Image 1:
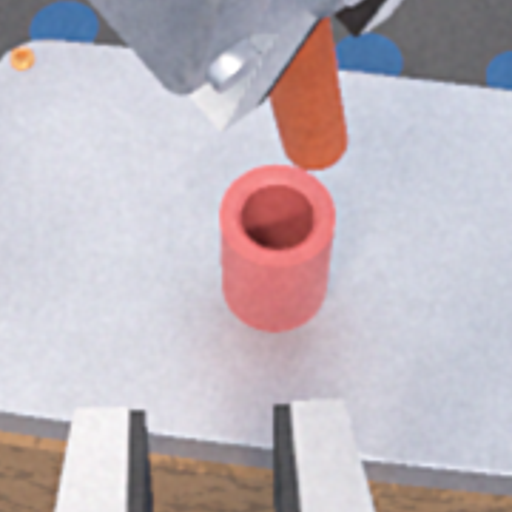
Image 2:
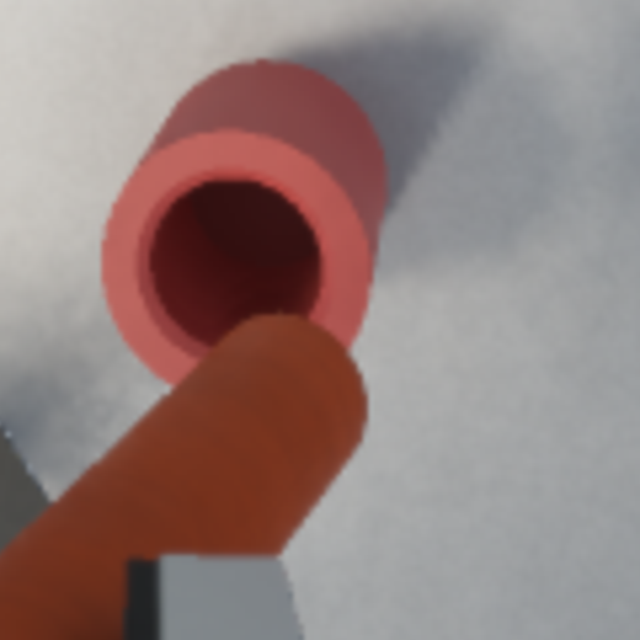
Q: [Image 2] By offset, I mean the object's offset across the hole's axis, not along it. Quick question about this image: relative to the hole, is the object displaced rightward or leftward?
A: It's displaced rightward.
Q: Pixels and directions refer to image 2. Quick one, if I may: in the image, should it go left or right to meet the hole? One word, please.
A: left
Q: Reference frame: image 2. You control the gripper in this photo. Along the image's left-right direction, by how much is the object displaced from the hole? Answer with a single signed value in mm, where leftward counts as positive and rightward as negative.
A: -5 mm
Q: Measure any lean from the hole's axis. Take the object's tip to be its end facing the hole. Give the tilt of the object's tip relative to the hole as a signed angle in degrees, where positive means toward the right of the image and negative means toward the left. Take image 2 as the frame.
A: +11°
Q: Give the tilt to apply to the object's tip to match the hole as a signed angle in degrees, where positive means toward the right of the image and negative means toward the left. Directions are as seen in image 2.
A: -11°
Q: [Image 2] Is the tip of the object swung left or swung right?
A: It's swung right.
